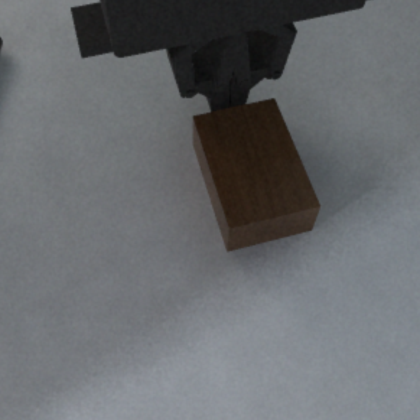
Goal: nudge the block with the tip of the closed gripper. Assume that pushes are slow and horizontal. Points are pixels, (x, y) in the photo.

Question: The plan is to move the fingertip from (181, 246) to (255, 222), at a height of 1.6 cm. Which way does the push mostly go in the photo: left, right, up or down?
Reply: right

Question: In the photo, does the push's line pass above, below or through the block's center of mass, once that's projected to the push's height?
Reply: Below it

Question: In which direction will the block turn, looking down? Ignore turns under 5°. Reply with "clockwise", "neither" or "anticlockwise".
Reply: anticlockwise
